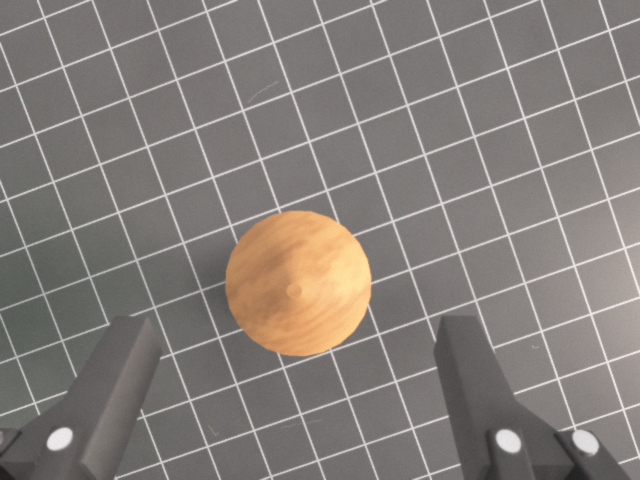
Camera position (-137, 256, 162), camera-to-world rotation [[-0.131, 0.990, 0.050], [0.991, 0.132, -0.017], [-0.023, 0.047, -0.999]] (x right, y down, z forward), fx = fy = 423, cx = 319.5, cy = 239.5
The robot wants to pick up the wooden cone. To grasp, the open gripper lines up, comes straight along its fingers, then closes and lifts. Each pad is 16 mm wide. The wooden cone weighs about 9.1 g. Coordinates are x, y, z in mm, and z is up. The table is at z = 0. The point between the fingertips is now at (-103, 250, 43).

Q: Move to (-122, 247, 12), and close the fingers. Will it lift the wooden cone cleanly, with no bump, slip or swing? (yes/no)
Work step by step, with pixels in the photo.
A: Open fingertips: (188, 258) and (412, 256)
Their height above the table: 12 mm
Way in: clear.
The fingers overlap it by 11 mm from their tips.
They meet a corner or a slope.
That's too steep for friction to hold.
Answer: no

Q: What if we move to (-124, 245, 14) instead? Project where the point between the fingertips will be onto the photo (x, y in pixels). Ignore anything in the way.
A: (293, 251)

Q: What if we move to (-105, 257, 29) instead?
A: (321, 319)

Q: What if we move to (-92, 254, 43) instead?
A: (303, 376)

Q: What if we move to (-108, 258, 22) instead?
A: (324, 308)

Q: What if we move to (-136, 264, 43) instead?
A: (359, 227)
